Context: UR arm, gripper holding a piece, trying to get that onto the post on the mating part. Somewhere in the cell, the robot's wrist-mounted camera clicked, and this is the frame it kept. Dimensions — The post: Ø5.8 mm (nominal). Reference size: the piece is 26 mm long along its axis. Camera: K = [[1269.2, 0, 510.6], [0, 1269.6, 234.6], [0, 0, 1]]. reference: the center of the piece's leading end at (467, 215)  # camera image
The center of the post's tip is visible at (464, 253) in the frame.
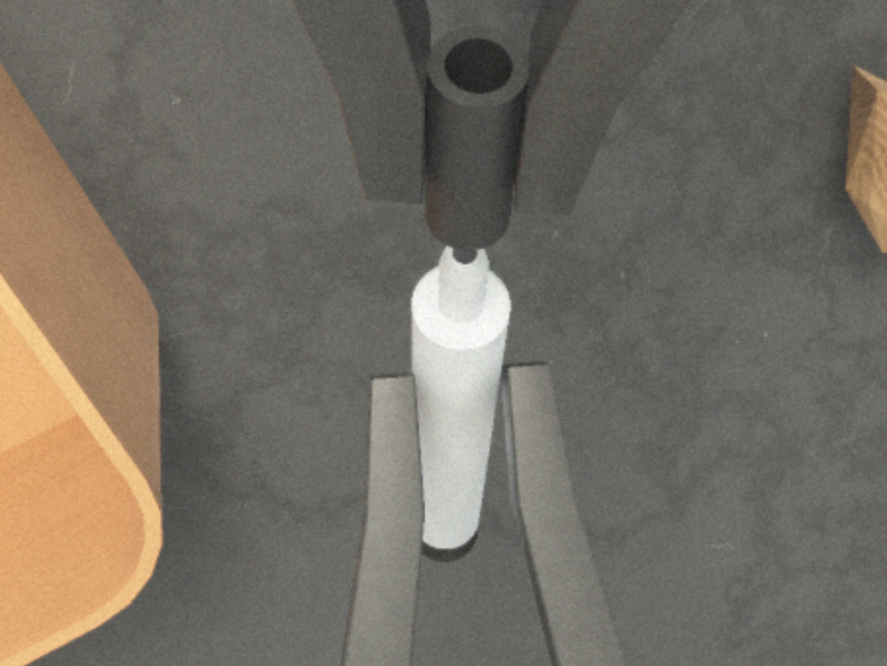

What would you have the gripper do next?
It's lined up and straight, so guide it straight on.
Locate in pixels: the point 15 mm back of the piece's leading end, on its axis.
(473, 136)
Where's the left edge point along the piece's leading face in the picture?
(425, 212)
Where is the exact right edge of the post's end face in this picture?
(484, 254)
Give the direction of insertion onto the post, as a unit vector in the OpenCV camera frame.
[-0.07, 0.50, 0.87]
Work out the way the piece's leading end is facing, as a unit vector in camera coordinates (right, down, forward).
[-0.07, 0.50, 0.87]
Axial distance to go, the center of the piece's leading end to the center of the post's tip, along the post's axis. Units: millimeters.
8.4 mm
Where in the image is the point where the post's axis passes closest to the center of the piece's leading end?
(467, 215)
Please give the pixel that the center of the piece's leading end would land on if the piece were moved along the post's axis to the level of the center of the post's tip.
(464, 253)
